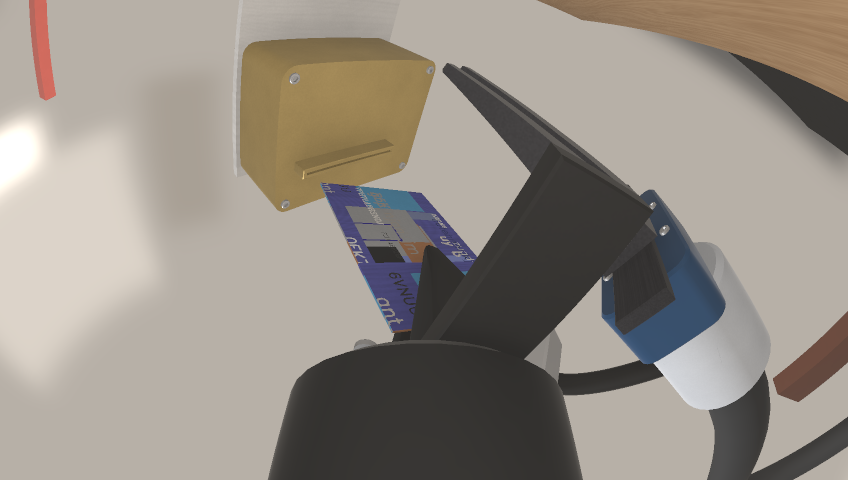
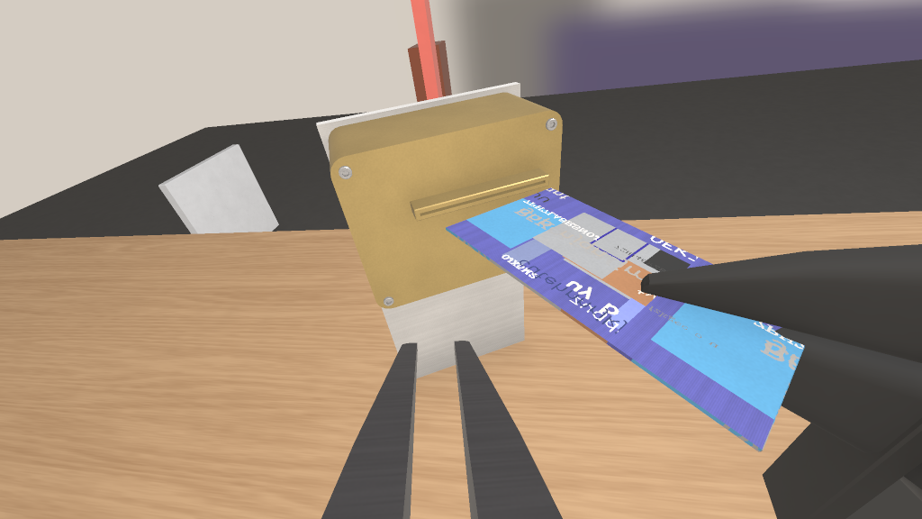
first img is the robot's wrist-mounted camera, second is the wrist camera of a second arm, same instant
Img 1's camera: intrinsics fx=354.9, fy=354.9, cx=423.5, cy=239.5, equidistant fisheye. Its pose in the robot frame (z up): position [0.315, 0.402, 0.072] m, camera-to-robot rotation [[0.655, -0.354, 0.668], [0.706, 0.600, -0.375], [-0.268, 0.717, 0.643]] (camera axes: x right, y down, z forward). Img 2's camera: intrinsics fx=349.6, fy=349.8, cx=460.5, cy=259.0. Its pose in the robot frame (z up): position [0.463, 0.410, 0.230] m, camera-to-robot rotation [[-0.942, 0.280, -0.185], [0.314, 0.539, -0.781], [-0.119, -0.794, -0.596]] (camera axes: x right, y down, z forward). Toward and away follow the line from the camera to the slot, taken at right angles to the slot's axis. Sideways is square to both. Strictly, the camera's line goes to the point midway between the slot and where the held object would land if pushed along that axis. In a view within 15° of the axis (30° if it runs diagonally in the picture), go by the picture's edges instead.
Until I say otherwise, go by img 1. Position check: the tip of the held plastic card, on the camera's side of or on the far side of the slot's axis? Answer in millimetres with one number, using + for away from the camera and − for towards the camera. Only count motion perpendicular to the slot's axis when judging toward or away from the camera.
2.8
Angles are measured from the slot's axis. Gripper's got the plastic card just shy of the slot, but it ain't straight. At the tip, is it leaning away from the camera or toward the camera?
Away
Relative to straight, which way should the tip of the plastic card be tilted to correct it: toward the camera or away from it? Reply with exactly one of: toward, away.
toward
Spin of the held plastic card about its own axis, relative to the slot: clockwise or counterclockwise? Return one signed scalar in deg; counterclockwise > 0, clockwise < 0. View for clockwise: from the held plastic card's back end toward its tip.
-10
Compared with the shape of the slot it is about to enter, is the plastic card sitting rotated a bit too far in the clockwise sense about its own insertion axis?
Yes
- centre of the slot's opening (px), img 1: (353, 160)
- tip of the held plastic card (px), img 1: (374, 188)
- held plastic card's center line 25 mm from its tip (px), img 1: (393, 216)
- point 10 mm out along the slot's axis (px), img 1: (365, 170)
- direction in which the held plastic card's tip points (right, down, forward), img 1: [-0.44, -0.59, 0.68]
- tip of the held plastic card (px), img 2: (504, 206)
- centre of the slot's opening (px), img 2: (484, 197)
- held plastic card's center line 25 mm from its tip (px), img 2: (562, 238)
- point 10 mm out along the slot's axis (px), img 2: (494, 208)
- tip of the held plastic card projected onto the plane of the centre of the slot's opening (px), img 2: (485, 186)
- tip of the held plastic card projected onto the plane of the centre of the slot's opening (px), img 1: (350, 169)
